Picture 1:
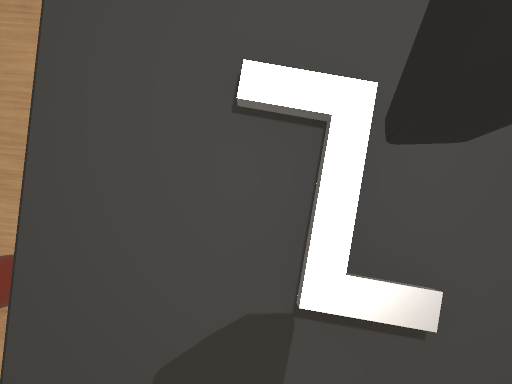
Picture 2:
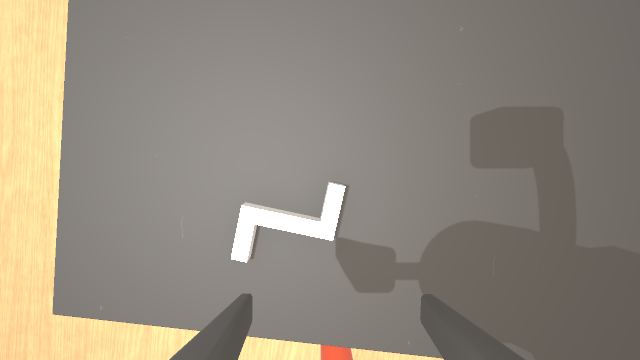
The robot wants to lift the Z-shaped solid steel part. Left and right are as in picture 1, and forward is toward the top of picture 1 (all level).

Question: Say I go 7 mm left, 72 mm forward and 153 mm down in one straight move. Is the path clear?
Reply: Yes.
